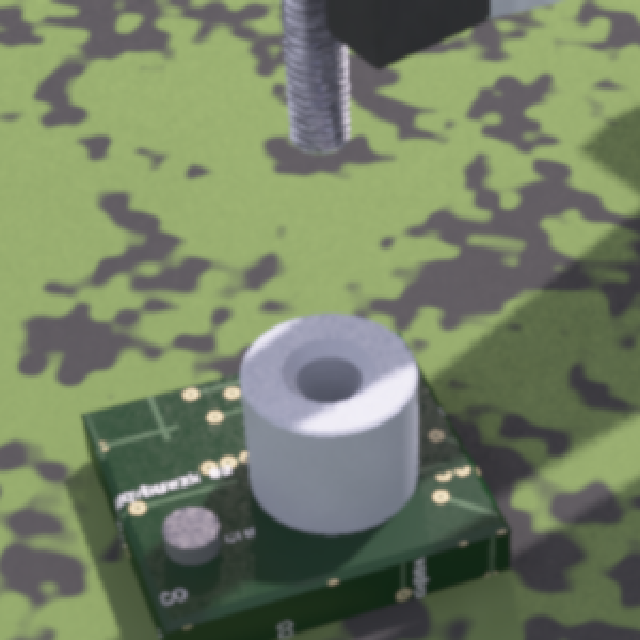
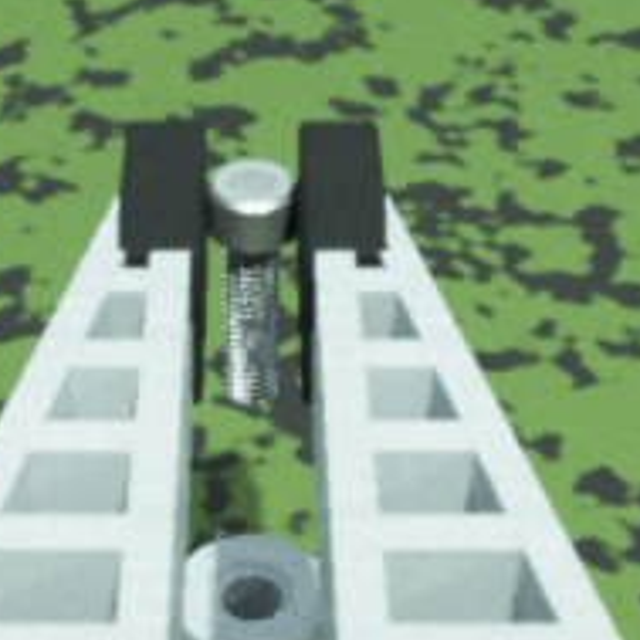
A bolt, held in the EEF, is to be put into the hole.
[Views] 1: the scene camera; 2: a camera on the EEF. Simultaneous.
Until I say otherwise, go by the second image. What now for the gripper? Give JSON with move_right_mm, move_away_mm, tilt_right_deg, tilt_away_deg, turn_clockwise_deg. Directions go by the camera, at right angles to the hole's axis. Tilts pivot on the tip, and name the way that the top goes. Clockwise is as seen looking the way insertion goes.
{"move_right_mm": 0.1, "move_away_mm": 0.4, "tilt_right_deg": 0, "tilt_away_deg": 0, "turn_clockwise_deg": 0}
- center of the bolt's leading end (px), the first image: (320, 137)
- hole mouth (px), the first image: (328, 370)
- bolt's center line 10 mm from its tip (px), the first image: (315, 50)
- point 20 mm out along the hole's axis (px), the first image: (320, 227)
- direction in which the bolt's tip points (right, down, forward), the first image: [-0.03, 0.67, 0.74]
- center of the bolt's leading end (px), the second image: (251, 389)
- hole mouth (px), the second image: (252, 590)
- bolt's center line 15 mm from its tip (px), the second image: (252, 277)
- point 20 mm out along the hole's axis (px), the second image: (252, 462)
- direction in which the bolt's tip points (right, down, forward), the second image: [0.00, 0.85, 0.53]
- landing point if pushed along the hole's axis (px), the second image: (251, 593)
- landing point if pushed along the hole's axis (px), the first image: (332, 369)

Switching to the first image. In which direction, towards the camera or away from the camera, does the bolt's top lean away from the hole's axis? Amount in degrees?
0 degrees
